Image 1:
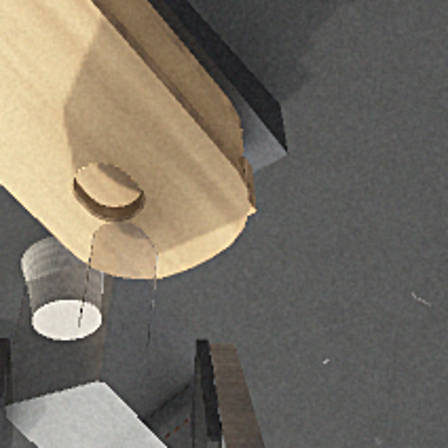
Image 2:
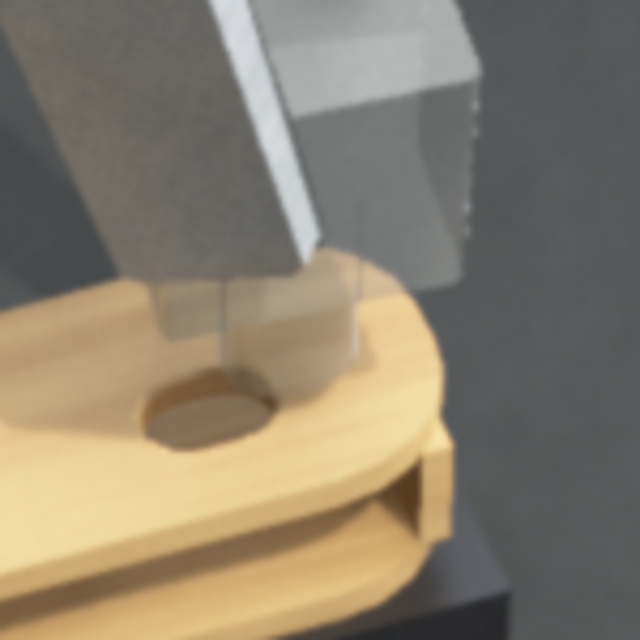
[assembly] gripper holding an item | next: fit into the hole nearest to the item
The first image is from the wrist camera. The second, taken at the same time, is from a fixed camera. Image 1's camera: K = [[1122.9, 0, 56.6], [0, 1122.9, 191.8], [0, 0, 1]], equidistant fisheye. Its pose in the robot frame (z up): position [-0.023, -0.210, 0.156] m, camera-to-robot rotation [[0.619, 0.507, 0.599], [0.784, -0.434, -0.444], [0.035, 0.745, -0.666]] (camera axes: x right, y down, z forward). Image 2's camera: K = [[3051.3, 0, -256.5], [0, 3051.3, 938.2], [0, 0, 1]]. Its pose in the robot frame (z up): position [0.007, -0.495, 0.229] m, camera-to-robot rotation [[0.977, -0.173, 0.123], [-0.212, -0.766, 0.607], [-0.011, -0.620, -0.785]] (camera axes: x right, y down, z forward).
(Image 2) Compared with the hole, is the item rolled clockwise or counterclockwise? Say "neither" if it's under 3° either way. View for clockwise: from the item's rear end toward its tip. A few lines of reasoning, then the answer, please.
Across its tip, its midline runs from (225, 370) to (351, 344)
Matched to the hole, that would run from (227, 374) to (349, 340)
So it's rolled about 5° clockwise
=> Clockwise
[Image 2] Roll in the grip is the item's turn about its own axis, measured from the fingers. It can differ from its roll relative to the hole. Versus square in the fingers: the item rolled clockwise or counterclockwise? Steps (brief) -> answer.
Across its tip, its midline runs from (225, 370) to (351, 344)
Square in the fingers, that would run from (227, 343) to (350, 371)
So it's rolled about 32° counterclockwise
=> Counterclockwise
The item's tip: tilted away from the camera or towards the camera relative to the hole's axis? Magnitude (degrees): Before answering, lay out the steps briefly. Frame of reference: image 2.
Tip at (288, 357)
30 mm back along its center line: (291, 123)
If it were straight, that would be at (281, 101)
The difference has a component of 21.7 px towards the camera
At about 7.57 px/mm, that's 21.7 / 7.57 = 2.9 mm
Its rear end leans asin(2.9 / 30) = 6° that way, so its tip points away from the camera
=> 6° away
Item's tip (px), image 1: (125, 245)
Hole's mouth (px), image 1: (108, 193)
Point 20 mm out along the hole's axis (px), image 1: (104, 277)
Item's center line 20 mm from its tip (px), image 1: (113, 338)
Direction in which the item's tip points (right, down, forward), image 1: [0.14, -0.70, 0.70]
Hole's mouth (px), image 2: (207, 408)
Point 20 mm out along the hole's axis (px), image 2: (198, 248)
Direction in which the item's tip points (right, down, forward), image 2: [0.14, 0.51, 0.85]
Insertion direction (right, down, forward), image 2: [0.16, 0.59, 0.79]
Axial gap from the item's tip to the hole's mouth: 5.3 mm
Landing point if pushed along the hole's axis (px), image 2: (289, 398)
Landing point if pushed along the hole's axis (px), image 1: (126, 224)
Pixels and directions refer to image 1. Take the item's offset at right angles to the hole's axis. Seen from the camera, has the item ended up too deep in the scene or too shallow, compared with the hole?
Too deep
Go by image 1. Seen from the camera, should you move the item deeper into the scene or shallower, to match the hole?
Shallower
